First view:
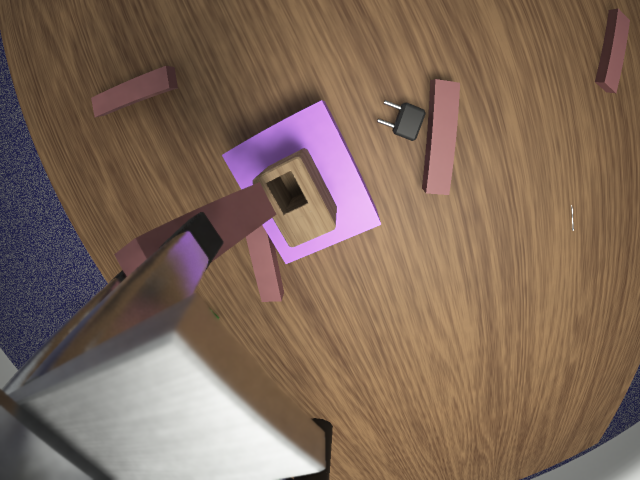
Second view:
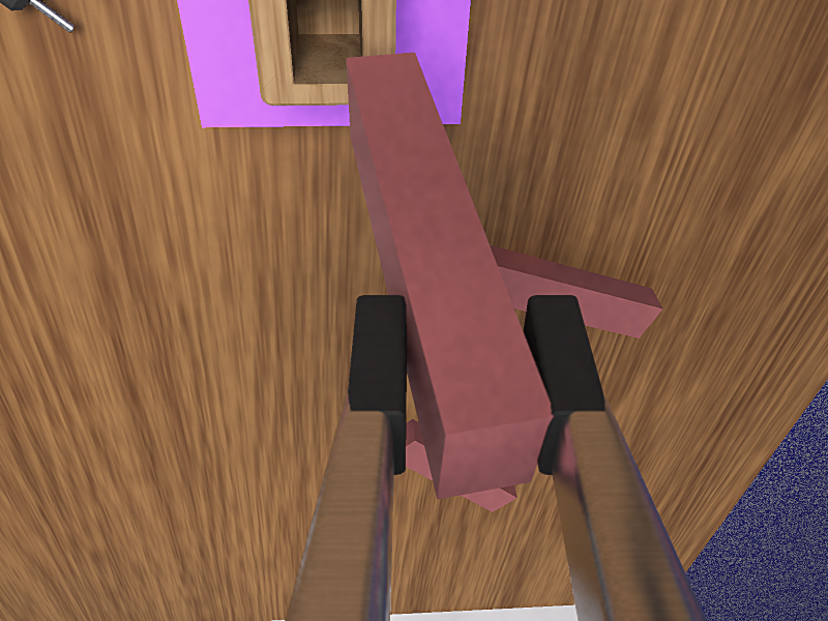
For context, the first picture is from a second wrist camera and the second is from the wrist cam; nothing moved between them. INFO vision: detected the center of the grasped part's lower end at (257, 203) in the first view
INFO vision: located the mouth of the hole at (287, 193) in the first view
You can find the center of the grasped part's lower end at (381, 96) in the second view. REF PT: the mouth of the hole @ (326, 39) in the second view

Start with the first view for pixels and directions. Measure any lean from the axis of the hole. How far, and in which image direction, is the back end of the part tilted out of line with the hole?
10° to the left

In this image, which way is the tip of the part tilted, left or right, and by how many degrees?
Right, 10 degrees

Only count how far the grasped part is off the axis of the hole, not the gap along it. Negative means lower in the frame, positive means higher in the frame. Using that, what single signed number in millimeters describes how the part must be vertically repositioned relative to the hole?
+1 mm

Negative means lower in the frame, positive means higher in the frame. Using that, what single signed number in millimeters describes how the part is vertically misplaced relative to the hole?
-1 mm

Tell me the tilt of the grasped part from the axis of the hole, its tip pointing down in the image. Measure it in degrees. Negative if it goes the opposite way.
4

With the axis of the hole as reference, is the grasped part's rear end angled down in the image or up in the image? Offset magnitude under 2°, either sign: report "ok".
up

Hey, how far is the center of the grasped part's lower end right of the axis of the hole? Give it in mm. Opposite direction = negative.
-16
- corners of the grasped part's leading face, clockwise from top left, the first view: (239, 193), (259, 182), (276, 214), (255, 224)
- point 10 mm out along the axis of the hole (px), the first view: (284, 197)
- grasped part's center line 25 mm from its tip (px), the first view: (240, 213)
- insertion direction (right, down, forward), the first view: [0.08, -0.44, 0.89]
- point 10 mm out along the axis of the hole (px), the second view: (326, 52)
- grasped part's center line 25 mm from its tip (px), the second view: (398, 152)
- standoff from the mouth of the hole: 24 mm
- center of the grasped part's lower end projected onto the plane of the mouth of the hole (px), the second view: (377, 61)
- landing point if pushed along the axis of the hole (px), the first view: (265, 193)

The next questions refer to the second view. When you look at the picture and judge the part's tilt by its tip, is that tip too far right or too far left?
The tip is too far left.

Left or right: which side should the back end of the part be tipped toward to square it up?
Left
